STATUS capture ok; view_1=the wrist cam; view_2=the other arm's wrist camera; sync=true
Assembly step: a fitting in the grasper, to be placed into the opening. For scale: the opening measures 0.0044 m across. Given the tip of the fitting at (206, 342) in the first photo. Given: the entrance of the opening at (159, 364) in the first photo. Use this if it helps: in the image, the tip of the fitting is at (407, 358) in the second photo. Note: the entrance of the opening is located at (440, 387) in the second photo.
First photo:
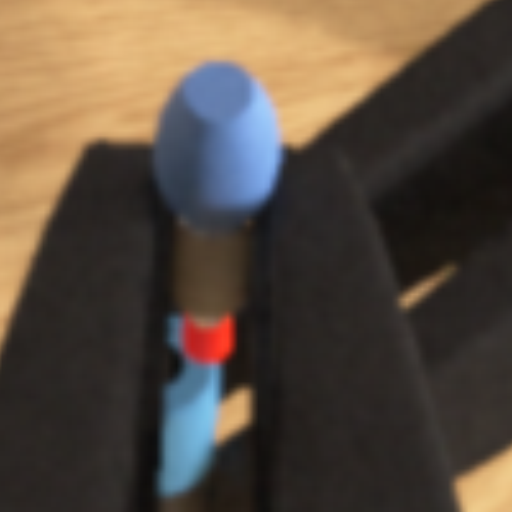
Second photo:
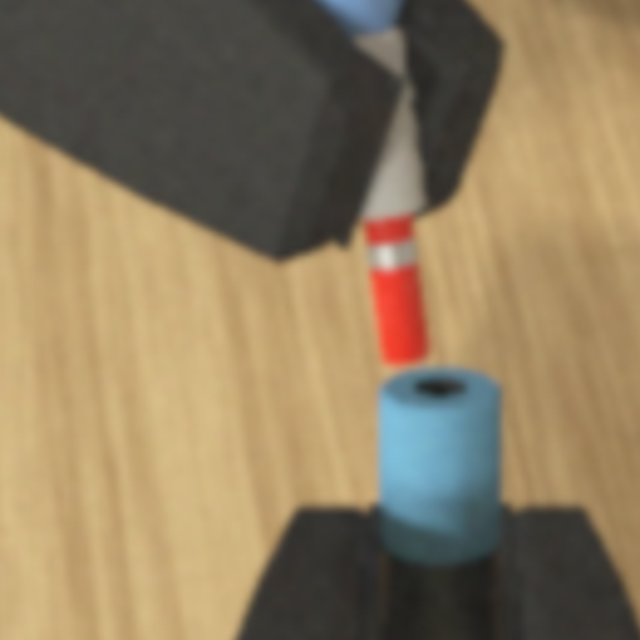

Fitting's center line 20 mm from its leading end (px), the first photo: (211, 235)
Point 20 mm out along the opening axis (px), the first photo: (159, 221)
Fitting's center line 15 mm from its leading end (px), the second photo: (379, 167)
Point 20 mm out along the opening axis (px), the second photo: (440, 140)
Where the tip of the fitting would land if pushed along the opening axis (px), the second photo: (407, 401)
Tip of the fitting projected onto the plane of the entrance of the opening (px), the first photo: (205, 366)
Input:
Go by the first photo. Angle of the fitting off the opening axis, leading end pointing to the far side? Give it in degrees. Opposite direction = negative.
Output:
10
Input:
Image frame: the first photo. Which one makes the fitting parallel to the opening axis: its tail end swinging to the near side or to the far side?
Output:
Far side
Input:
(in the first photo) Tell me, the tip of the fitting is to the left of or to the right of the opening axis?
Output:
Right
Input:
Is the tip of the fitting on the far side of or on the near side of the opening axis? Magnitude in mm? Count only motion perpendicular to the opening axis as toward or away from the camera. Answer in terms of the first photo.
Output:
0 mm
